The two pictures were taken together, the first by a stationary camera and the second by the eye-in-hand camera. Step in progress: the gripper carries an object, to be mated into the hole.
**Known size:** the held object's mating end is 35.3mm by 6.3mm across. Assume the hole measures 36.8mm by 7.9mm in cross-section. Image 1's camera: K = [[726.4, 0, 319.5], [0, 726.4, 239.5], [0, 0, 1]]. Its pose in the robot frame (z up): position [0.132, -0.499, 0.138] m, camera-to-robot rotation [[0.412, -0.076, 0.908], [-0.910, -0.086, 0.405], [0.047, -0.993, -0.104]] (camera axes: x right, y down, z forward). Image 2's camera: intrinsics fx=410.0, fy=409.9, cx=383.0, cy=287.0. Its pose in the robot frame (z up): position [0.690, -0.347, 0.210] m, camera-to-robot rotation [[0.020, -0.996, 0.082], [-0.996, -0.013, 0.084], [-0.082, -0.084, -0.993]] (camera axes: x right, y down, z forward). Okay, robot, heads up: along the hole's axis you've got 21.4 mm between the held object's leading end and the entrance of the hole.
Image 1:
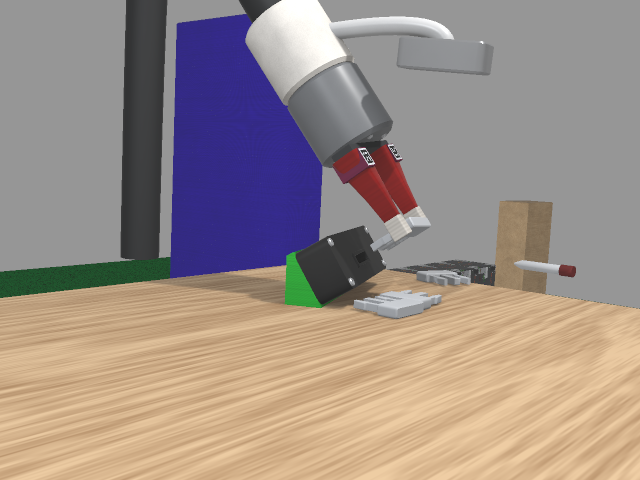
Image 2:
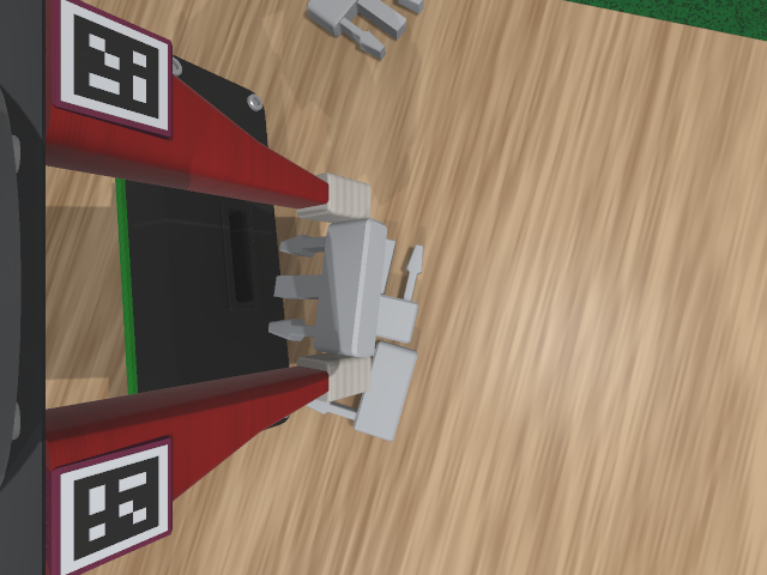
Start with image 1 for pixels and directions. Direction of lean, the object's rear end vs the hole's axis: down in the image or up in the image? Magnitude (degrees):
up, 3.9°
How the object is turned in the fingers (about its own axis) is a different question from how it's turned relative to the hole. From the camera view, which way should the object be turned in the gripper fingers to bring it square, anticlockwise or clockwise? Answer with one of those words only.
anticlockwise
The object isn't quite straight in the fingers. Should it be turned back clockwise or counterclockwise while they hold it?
It should be turned back counterclockwise, 9.4 degrees.
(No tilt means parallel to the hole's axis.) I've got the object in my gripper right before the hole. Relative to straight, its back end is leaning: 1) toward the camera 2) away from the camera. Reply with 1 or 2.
1
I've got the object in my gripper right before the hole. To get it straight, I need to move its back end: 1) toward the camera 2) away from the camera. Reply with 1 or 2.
2
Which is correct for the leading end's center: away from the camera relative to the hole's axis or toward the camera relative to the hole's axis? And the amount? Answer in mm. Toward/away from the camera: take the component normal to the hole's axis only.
toward, 16 mm
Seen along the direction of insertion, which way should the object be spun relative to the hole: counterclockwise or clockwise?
It should be spun counterclockwise.
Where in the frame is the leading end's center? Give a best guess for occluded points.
[379, 247]
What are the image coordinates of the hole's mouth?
[361, 257]
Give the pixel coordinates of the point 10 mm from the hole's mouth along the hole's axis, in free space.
[371, 251]
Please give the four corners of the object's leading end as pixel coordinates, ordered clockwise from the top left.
[369, 244], [385, 243], [389, 250], [373, 251]
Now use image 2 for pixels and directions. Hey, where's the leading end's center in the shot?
[281, 287]
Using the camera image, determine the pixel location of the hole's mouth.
[241, 254]
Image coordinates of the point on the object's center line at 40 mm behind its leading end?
[366, 287]
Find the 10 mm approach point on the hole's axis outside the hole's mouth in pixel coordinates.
[257, 249]
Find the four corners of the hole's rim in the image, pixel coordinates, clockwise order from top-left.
[227, 206], [245, 209], [254, 302], [236, 302]
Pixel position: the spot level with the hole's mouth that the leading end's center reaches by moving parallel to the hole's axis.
[245, 295]
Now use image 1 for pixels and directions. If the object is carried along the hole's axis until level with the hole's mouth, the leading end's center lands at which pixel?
[357, 259]
